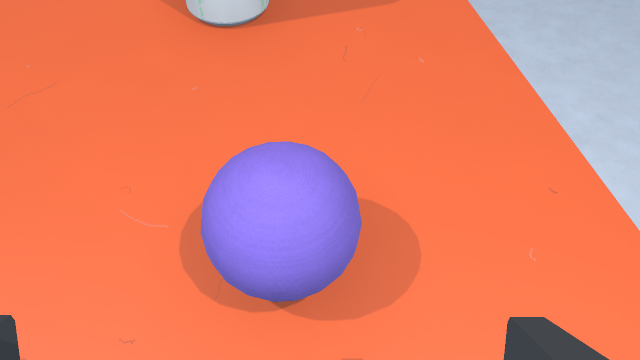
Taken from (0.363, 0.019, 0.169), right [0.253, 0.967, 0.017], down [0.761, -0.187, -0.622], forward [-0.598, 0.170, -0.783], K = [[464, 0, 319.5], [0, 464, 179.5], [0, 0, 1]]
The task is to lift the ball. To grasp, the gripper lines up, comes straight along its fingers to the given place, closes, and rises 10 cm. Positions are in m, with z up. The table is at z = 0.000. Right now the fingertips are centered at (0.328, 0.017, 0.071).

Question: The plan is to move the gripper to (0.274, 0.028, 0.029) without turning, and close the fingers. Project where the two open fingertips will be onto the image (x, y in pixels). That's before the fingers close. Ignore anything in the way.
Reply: (132, 229) and (419, 231)

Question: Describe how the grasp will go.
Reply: It's held firmly, and lifts cleanly.

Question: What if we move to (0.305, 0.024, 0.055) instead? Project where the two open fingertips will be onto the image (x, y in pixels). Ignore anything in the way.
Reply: (88, 276) and (467, 277)
